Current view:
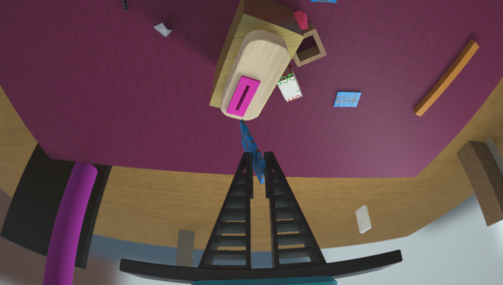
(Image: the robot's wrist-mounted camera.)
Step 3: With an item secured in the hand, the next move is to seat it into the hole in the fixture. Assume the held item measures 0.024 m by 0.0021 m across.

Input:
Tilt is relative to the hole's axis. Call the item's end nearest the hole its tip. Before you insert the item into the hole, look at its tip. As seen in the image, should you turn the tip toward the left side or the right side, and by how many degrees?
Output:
The right side, 21 degrees

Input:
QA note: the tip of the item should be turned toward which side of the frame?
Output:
Right

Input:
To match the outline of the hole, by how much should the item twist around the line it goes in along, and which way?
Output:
Clockwise, 23°.

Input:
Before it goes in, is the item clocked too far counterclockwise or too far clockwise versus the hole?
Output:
counterclockwise

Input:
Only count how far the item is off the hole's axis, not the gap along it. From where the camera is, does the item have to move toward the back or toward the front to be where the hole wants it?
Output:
back

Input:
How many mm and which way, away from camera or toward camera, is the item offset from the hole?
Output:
1 mm toward the camera.

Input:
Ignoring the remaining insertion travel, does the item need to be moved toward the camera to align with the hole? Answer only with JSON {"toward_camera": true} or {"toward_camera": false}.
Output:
{"toward_camera": false}
